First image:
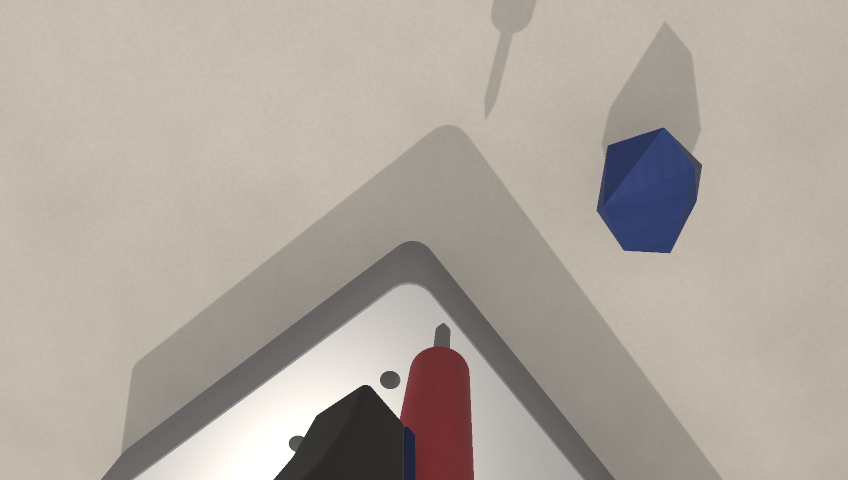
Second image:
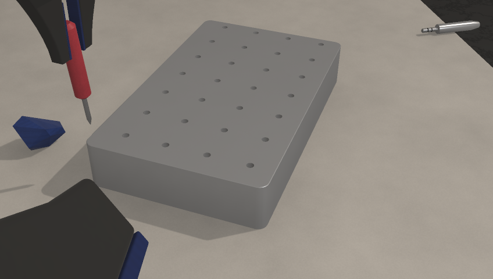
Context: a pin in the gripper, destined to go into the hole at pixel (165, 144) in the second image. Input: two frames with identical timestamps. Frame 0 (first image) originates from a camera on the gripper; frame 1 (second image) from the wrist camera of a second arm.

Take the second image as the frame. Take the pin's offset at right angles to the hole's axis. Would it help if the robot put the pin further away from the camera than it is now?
No
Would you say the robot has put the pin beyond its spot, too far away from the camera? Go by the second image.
Yes
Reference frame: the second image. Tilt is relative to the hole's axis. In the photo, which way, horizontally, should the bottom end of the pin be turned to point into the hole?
Left
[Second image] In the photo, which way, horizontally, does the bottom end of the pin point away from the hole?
Right
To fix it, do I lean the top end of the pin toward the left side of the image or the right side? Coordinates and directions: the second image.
Right side
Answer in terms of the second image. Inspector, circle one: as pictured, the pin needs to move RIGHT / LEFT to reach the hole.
Right
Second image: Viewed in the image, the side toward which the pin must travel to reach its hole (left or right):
Right
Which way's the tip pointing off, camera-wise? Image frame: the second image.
Away from the camera.
